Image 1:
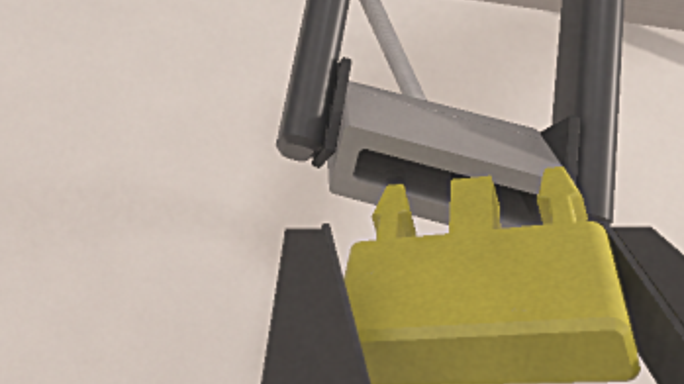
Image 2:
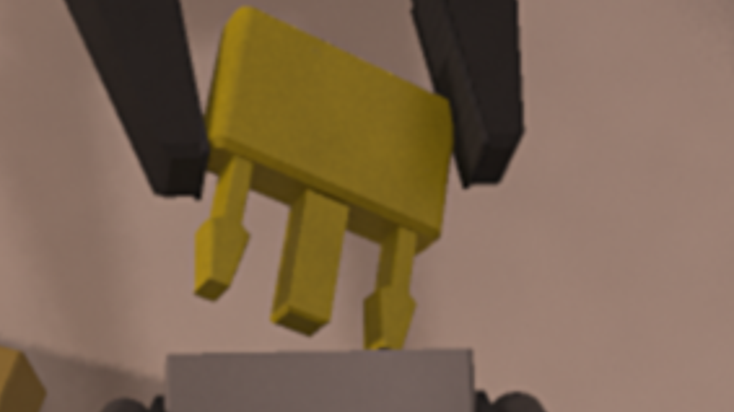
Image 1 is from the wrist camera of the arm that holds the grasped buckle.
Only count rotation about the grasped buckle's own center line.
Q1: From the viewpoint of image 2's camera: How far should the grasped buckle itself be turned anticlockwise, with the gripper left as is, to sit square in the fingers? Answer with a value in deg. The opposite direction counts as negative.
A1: +16
